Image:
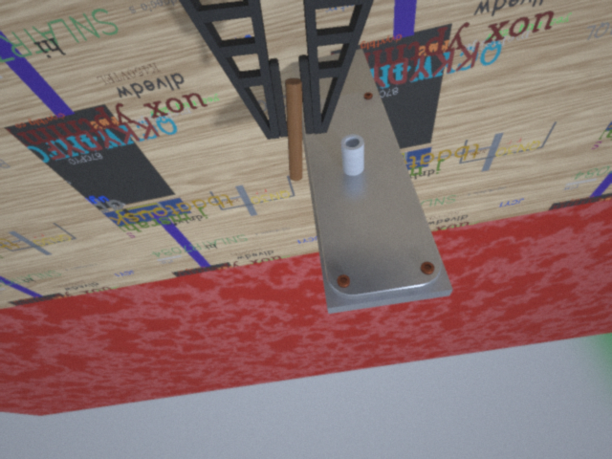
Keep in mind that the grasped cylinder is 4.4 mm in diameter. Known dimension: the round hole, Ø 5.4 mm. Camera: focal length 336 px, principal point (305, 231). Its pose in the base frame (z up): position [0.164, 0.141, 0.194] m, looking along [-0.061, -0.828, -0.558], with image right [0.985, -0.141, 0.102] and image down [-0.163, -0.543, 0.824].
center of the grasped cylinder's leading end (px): (296, 176)
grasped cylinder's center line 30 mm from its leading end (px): (293, 84)
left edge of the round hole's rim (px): (345, 143)
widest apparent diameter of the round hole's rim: 14 px
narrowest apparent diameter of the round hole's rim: 10 px
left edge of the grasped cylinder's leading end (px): (289, 176)
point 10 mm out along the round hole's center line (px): (351, 120)
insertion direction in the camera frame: [0.14, 0.54, 0.83]
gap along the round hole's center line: 10.1 mm
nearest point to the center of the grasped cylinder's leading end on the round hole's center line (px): (351, 120)
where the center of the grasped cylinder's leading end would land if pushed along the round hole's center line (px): (300, 196)

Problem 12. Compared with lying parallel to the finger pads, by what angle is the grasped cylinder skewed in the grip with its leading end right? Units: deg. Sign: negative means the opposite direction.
-4.6

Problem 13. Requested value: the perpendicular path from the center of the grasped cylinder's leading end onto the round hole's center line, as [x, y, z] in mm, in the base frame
[22.3, 0.0, -22.3]

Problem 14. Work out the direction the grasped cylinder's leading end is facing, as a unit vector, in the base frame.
[-0.15, -0.98, 0.16]

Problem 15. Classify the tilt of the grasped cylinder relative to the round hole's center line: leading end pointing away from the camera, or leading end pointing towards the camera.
towards

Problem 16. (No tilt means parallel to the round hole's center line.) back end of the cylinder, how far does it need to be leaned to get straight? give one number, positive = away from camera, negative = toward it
-9.6°

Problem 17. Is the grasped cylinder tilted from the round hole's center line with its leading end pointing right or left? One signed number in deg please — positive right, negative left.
-8.4

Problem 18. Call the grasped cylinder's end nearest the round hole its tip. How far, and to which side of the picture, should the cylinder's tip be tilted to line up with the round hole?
8.4° to the right

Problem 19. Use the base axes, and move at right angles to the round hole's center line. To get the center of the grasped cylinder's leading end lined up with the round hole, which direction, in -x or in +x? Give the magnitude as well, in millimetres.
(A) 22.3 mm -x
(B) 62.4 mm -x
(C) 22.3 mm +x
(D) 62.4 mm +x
C

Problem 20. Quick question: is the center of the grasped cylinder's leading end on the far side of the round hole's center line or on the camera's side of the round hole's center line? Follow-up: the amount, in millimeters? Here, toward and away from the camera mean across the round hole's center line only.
camera's side, 23.4 mm

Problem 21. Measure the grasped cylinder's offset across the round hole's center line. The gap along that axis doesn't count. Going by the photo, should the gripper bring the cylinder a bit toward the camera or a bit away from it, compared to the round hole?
A bit away from the camera, 23.4 mm.
